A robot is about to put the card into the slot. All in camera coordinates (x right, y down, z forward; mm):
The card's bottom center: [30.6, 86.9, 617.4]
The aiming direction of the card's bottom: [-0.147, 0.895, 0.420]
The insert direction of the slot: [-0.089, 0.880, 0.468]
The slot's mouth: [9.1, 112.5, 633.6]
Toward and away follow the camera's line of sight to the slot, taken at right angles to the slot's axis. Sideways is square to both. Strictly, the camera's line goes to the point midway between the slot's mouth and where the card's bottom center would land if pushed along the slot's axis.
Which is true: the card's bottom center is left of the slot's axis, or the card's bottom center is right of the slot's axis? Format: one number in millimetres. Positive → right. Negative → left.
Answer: 18.9
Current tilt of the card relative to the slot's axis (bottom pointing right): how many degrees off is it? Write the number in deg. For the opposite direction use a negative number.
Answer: -3
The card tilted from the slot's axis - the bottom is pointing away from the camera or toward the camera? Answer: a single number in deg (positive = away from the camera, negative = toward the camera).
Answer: -3
